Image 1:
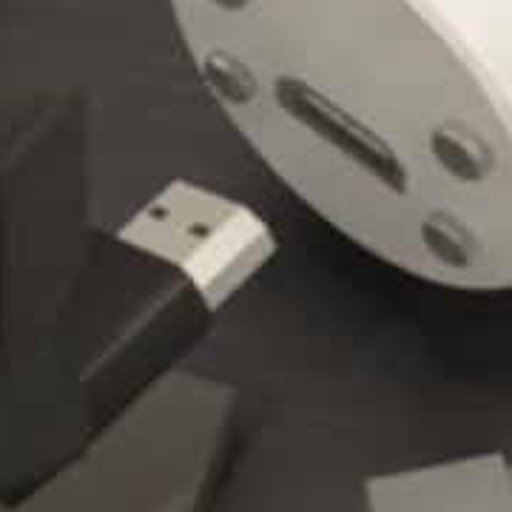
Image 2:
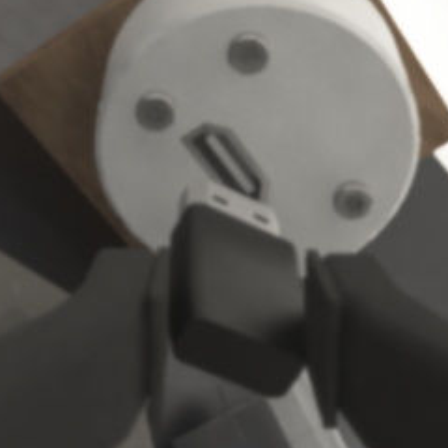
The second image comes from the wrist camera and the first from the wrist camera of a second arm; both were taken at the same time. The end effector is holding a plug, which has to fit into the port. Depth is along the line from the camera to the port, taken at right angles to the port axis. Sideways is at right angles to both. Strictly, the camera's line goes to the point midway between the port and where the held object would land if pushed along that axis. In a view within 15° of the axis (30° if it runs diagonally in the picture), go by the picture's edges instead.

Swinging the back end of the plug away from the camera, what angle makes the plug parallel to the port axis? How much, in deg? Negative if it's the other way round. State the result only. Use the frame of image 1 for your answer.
0

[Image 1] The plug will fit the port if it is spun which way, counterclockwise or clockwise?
clockwise

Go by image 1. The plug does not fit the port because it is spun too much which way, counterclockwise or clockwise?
counterclockwise

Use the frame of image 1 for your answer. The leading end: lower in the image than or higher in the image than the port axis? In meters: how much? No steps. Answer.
Higher, 0.0023 m
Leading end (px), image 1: (219, 209)
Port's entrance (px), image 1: (340, 129)
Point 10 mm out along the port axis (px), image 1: (271, 195)
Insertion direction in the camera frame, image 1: [0.64, -0.61, 0.46]
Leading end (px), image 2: (232, 205)
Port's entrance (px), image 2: (230, 167)
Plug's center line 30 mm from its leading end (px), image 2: (237, 342)
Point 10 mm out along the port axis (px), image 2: (231, 202)
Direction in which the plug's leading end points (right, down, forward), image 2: [0.01, -0.55, 0.84]
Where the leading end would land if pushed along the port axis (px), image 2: (230, 153)
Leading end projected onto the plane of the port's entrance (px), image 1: (324, 110)
